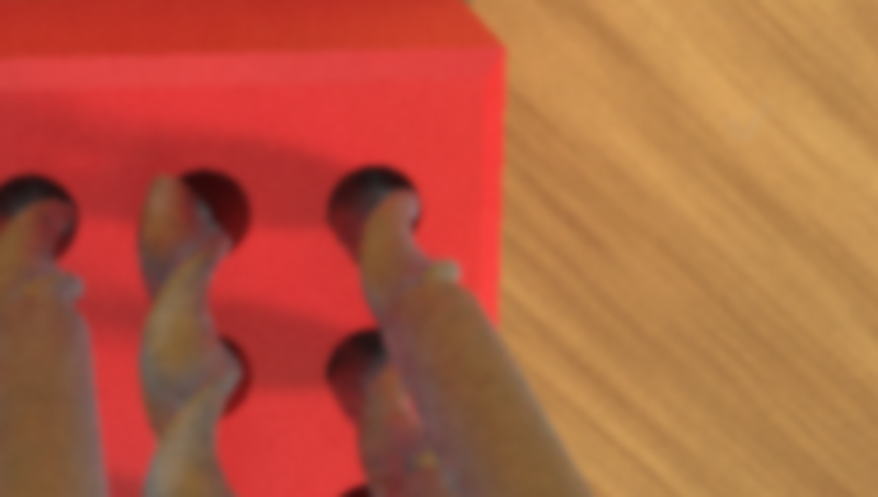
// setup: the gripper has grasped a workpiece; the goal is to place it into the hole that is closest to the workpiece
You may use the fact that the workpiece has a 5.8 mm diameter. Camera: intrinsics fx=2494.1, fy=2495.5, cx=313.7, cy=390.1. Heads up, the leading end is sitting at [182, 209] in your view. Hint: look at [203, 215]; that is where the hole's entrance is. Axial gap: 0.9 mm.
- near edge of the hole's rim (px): [191, 170]
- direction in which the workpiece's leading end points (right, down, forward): [-0.07, -0.54, 0.84]
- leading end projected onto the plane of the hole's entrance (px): [181, 205]
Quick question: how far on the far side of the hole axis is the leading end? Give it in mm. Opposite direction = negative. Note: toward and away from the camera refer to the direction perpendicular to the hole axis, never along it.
-1
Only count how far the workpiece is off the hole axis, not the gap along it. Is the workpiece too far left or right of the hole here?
left
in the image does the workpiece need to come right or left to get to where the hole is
right
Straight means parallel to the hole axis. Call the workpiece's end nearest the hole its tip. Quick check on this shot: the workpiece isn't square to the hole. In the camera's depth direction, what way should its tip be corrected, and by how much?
Away from the camera, 12°
